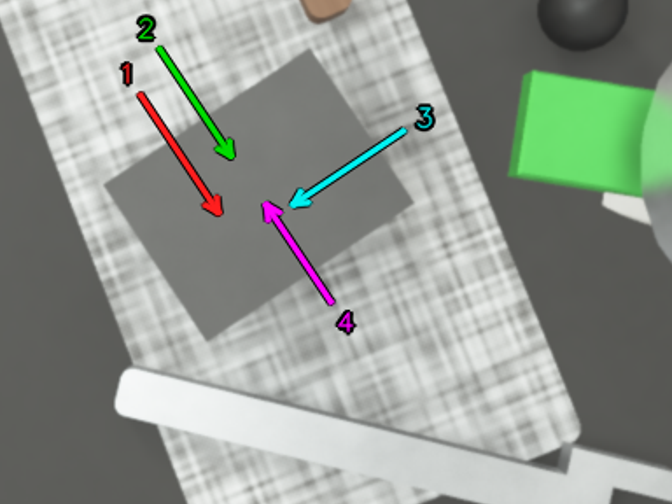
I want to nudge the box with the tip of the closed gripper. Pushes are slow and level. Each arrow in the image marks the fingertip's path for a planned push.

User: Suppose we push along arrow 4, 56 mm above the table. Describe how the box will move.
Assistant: It slides along with almost no turn.
